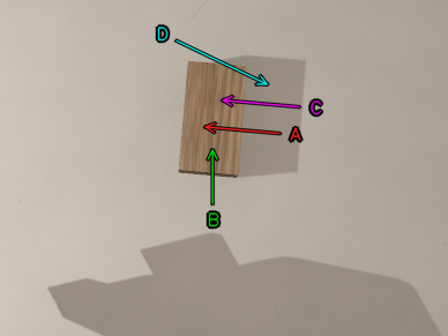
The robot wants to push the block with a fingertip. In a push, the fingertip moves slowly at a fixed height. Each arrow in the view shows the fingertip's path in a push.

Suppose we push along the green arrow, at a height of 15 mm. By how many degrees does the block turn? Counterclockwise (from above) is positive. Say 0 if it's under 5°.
0
